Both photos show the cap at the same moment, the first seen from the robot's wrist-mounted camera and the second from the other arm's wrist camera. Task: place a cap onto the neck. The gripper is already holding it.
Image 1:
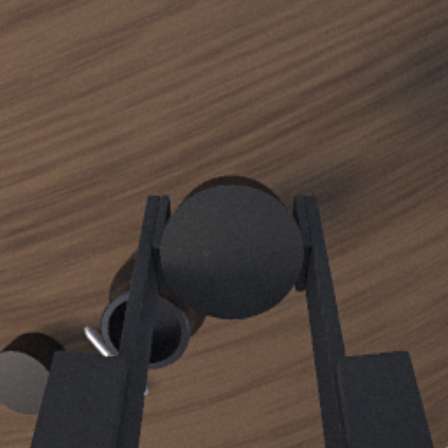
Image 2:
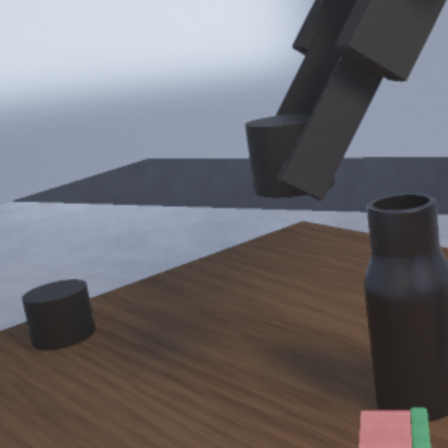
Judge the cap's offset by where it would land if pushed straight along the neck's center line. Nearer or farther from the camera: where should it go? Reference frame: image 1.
farther
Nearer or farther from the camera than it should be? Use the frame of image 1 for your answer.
nearer
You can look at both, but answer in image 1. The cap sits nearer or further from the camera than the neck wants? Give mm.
Nearer, 39.6 mm.
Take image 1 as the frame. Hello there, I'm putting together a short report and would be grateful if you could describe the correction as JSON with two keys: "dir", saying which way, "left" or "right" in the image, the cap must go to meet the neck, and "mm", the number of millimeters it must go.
{"dir": "left", "mm": 15.5}
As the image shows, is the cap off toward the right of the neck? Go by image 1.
Yes
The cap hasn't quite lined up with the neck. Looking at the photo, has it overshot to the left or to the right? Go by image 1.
It has overshot to the right.
